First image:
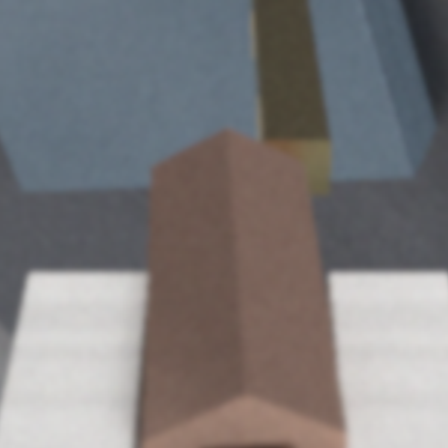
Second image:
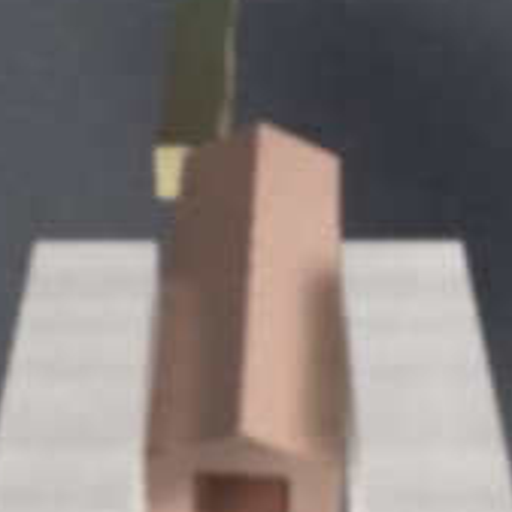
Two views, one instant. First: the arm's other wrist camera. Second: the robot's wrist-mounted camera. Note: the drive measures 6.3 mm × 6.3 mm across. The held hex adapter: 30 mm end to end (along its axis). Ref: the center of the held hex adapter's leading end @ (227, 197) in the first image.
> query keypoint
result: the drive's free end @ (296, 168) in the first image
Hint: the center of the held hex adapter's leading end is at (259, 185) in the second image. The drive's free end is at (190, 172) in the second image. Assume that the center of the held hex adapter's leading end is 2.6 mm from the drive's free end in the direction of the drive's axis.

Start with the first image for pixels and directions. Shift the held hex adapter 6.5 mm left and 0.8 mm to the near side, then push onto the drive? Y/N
No. That move goes the wrong way. Move the held hex adapter 6.5 mm right and 0.8 mm to the near side. Then slide it straight on.
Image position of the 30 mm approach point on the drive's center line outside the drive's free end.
(326, 435)
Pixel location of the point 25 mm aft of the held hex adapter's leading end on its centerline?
(242, 419)
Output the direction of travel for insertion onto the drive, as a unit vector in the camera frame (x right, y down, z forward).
[-0.02, -0.44, 0.90]
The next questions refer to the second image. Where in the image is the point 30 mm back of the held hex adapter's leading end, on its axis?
(241, 501)
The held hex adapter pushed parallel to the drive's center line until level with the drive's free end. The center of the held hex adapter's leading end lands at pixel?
(260, 164)
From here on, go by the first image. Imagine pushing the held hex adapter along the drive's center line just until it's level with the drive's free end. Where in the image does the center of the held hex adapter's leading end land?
(227, 179)
